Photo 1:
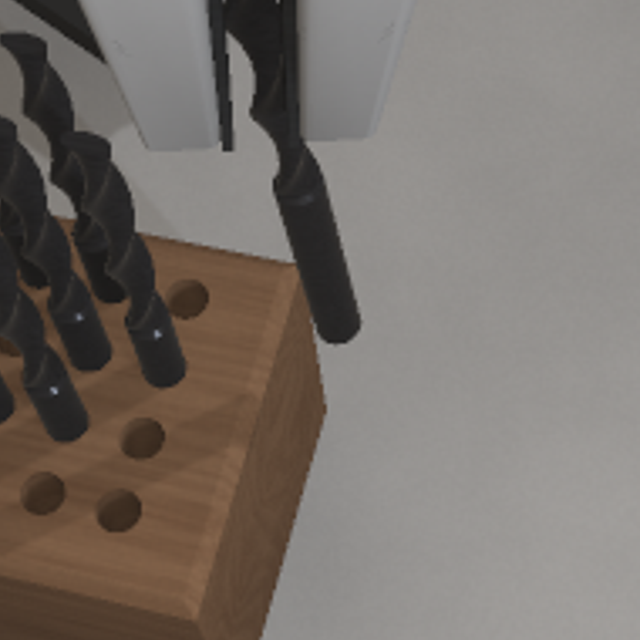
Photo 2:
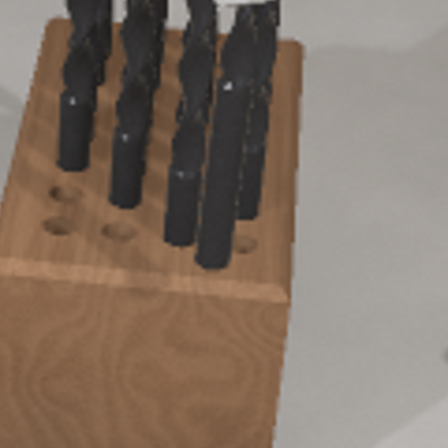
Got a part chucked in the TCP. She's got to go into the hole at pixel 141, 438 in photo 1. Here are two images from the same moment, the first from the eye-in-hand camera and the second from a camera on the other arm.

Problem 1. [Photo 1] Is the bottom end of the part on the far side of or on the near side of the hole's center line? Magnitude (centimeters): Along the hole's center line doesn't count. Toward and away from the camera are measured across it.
0.25 cm to the far side
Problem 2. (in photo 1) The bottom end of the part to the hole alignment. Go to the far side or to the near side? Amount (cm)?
0.25 cm to the near side
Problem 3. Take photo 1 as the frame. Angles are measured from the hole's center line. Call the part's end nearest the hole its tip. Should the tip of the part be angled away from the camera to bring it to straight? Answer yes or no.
yes
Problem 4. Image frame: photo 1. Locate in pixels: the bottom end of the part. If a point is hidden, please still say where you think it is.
[339, 326]
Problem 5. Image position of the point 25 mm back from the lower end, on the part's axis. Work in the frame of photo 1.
[302, 196]
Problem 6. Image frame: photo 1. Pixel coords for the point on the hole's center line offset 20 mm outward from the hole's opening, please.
[109, 359]
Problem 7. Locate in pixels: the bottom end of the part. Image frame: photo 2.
[211, 264]
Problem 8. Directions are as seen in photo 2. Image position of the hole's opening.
[119, 231]
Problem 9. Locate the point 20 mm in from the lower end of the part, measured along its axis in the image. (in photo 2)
[228, 132]
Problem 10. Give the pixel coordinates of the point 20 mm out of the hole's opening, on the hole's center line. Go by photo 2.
[128, 113]
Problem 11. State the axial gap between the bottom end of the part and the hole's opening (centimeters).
0.89
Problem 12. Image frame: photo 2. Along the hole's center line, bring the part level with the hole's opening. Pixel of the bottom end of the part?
[206, 317]
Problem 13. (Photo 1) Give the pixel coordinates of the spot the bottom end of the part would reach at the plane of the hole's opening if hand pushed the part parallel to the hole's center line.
[343, 362]
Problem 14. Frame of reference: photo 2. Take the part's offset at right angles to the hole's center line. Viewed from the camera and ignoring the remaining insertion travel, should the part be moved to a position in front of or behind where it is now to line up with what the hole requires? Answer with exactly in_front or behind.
behind
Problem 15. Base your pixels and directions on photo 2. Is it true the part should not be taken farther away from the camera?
No
